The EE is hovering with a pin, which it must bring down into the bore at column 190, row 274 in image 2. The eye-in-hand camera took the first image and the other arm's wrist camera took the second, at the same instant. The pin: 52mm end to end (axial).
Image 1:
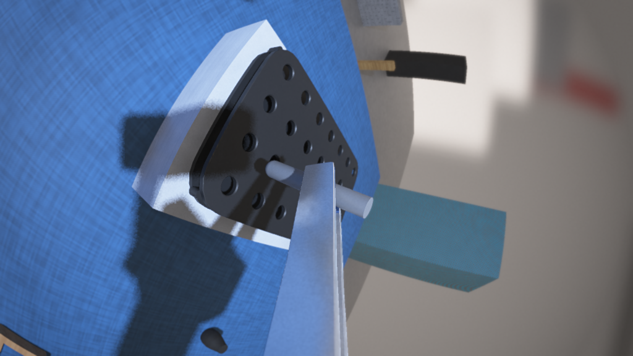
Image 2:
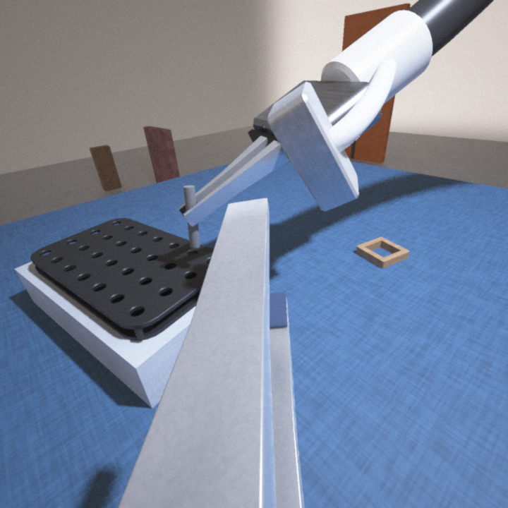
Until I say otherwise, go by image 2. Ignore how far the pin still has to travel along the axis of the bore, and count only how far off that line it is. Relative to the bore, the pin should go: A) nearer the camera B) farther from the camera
A
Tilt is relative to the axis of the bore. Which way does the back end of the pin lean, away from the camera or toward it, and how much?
Away from the camera, 6 degrees.
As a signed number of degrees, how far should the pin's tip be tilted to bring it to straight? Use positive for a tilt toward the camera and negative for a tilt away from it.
-6°
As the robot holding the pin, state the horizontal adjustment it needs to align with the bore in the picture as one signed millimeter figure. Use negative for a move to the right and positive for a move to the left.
+8.1 mm
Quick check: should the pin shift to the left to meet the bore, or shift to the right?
It should shift to the left.
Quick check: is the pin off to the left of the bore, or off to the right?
It's off to the right.
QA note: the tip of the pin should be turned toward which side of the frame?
Right
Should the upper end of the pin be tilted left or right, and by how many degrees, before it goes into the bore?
Left, 4 degrees
